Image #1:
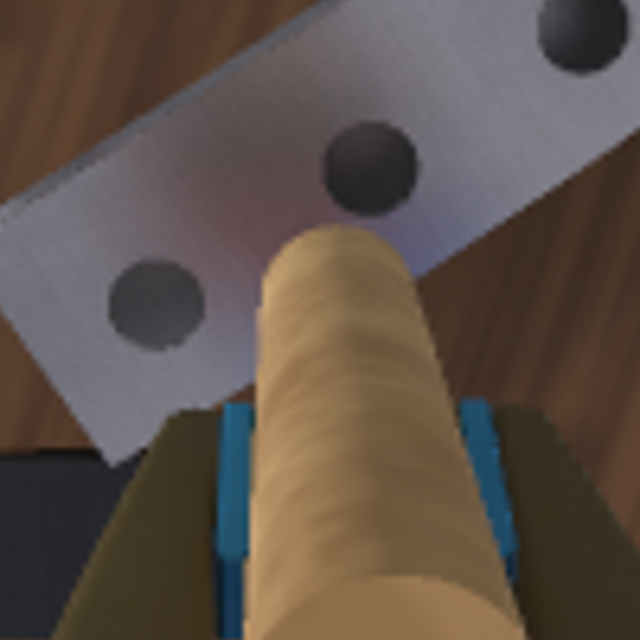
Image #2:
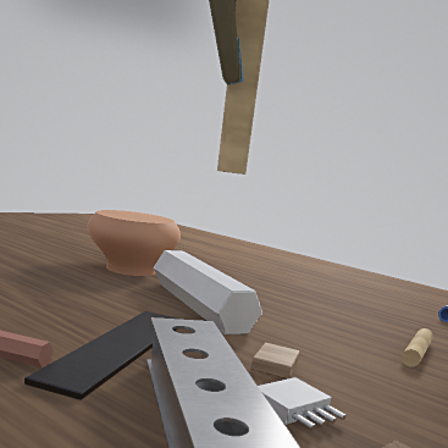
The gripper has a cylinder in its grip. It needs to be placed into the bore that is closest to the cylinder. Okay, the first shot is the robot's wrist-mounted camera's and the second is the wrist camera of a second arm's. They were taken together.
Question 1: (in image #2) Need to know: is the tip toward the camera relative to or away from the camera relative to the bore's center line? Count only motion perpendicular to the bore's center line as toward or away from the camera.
away
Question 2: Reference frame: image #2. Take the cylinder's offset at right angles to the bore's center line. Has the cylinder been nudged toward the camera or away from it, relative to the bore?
Away from it
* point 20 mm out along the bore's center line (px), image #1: [382, 194]
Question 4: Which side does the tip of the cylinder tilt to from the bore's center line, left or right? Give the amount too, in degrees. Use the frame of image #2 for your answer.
right, 1°
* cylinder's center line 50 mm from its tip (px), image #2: [247, 42]
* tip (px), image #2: [231, 172]
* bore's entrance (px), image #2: [195, 353]
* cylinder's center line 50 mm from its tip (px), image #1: [367, 525]
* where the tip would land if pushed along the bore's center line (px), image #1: [305, 153]
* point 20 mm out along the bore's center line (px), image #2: [200, 315]
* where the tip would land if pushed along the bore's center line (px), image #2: [206, 349]
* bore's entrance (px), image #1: [371, 169]
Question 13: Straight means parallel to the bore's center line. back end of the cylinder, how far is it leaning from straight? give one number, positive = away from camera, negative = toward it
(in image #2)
+2°
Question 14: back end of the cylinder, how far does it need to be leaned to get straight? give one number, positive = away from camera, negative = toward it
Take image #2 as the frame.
-2°
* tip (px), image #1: [337, 299]
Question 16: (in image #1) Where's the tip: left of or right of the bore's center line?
left
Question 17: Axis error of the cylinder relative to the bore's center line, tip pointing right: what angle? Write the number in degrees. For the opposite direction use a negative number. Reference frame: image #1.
1
